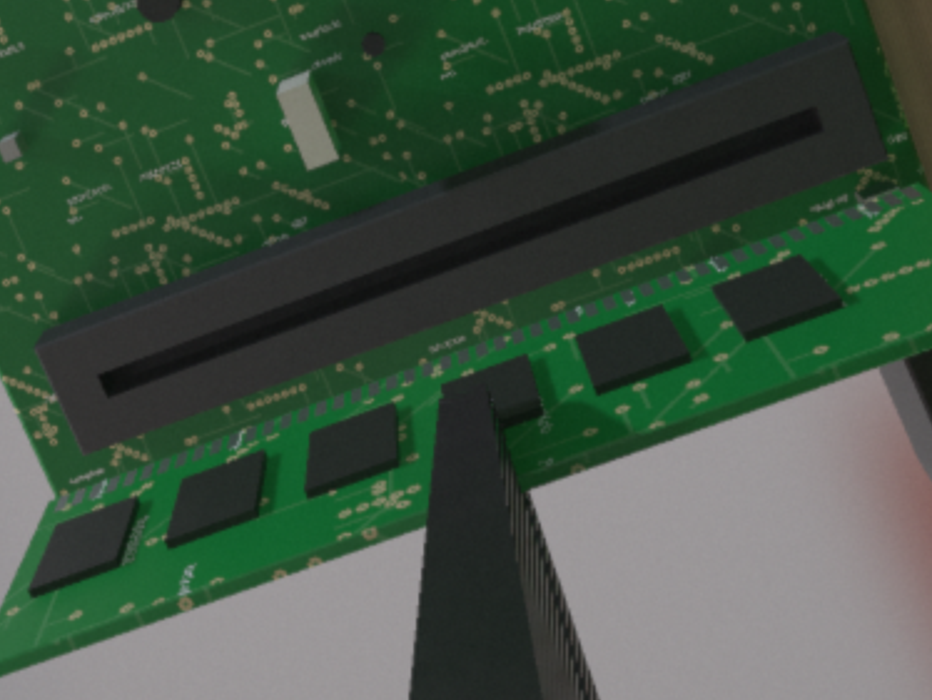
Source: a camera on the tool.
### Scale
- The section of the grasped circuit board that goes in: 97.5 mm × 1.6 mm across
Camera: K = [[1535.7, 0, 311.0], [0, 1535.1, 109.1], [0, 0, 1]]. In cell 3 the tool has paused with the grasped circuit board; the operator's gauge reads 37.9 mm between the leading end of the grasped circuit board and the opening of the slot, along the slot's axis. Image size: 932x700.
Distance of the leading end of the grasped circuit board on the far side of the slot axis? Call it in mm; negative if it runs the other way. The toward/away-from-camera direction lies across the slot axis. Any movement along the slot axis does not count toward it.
-0.8

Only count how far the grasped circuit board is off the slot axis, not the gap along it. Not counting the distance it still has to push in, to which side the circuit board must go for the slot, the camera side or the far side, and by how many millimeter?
To the far side, 0.8 mm.
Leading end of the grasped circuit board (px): [471, 353]
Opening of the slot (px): [451, 256]
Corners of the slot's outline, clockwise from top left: [101, 373], [810, 107], [819, 133], [112, 396]
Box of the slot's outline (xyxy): [101, 107, 819, 396]
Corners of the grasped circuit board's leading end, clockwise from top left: [70, 492], [893, 191], [898, 205], [76, 505]
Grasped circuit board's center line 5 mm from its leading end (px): [474, 370]
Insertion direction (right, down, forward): [0.04, -0.20, 0.98]
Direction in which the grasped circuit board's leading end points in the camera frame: [0.04, -0.20, 0.98]
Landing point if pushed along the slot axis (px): [453, 249]
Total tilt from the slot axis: 0°
